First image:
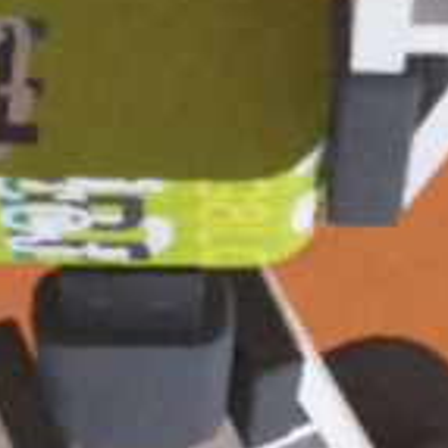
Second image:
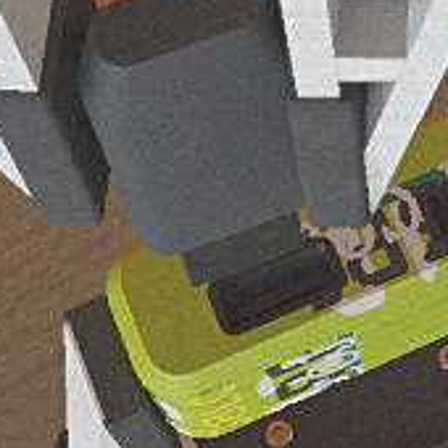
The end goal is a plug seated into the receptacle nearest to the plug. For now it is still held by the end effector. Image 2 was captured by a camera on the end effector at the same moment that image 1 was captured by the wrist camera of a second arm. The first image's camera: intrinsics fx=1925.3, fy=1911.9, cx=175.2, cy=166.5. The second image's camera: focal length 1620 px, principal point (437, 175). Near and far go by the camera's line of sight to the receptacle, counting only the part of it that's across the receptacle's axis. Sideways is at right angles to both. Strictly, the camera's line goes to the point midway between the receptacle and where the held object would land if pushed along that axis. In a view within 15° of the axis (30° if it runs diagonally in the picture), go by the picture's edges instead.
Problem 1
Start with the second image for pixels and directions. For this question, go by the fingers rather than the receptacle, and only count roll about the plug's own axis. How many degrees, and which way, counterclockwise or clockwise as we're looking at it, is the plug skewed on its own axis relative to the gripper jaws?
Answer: 24 degrees counterclockwise
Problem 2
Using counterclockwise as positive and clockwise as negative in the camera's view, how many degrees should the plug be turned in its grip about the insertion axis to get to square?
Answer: -24°
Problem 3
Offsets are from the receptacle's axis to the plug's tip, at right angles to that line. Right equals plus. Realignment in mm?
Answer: 2.0 mm
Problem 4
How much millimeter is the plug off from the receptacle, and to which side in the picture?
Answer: 2.0 mm to the left
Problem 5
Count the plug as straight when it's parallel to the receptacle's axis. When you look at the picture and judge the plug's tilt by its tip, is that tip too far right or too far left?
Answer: The tip is too far left.
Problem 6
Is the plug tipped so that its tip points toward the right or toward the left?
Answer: Its tip points toward the left.
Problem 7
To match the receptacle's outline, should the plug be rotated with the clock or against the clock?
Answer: against
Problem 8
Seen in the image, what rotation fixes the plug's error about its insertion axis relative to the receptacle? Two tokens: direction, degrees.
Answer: anticlockwise 2
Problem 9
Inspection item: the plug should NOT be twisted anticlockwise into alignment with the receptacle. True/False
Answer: False
